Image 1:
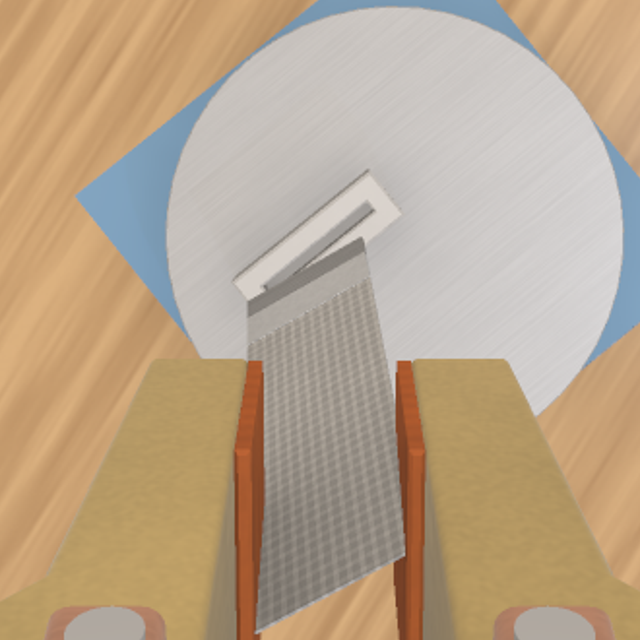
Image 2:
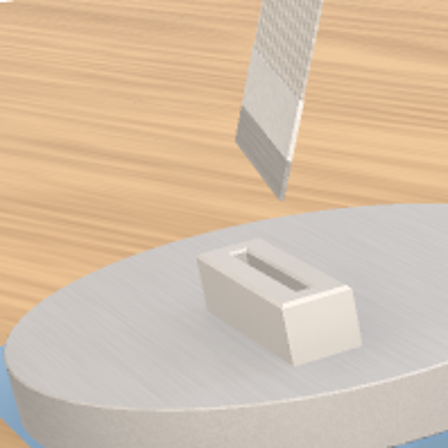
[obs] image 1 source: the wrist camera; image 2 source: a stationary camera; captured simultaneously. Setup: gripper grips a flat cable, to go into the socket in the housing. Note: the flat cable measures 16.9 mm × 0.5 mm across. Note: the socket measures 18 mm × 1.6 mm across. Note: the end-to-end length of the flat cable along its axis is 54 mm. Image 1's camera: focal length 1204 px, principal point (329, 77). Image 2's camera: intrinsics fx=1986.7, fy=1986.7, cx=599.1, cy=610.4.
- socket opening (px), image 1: (318, 248)
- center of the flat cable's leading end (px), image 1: (304, 270)
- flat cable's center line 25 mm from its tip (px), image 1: (315, 387)
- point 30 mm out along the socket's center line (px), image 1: (317, 281)
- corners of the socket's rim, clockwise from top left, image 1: (262, 286), (366, 202), (374, 211), (269, 295)
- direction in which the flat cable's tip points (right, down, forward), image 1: [-0.07, -0.35, 0.94]
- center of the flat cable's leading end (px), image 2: (258, 170)
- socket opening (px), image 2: (270, 268)
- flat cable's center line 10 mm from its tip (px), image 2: (277, 72)
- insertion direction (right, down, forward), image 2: [0.12, 0.88, 0.47]
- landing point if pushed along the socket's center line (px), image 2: (279, 273)
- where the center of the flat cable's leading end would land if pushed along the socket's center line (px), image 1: (305, 259)
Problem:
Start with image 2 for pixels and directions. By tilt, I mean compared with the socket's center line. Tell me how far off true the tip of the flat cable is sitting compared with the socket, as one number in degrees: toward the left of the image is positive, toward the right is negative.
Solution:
22°
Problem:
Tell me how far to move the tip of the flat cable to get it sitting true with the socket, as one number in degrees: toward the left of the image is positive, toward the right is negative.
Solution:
-22°
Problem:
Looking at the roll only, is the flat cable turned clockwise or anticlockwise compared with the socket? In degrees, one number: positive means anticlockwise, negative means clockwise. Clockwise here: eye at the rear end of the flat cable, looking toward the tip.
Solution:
-7
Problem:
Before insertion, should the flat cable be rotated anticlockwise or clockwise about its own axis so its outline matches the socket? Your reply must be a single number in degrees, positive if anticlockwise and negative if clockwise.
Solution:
7
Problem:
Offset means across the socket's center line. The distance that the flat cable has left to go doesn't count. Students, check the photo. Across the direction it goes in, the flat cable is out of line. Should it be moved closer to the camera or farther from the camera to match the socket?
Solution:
Farther
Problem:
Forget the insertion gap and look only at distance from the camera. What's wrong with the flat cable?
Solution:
Too close to the camera.
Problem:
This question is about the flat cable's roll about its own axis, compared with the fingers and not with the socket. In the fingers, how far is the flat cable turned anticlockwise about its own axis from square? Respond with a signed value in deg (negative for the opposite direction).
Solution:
31
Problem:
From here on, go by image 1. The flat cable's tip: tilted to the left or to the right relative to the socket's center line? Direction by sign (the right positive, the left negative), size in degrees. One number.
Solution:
-3
